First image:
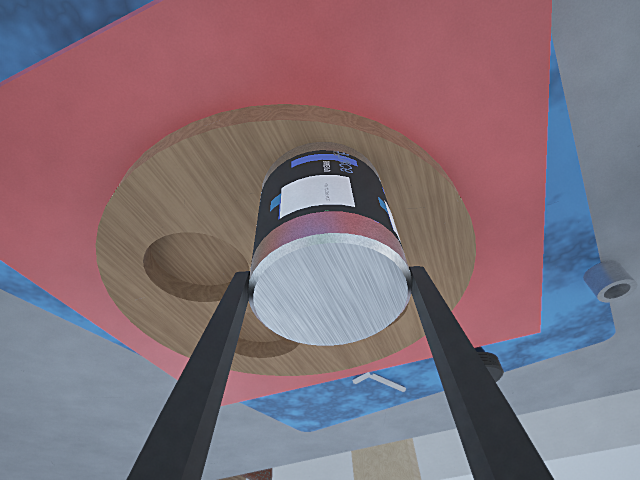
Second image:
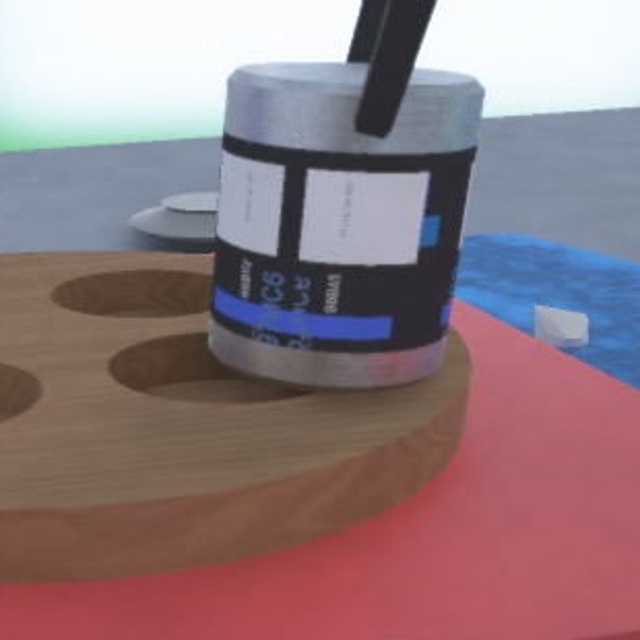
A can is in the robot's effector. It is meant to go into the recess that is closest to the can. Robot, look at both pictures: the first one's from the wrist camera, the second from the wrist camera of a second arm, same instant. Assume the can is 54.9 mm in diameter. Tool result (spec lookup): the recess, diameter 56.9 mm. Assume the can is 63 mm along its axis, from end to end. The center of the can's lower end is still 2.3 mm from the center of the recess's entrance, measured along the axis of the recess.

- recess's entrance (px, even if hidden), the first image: (321, 229)
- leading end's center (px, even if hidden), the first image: (321, 195)
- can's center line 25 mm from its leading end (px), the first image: (324, 229)
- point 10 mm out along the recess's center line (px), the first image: (322, 243)
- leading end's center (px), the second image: (322, 357)
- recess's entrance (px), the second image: (224, 364)
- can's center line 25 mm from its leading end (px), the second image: (334, 252)
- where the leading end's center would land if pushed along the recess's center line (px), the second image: (322, 366)
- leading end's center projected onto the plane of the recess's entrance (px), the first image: (321, 192)
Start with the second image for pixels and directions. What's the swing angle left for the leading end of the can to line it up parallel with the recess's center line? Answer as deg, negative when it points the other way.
-3.0
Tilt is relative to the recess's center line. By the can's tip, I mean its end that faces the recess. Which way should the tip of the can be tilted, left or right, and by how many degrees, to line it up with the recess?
Right, 3.0 degrees
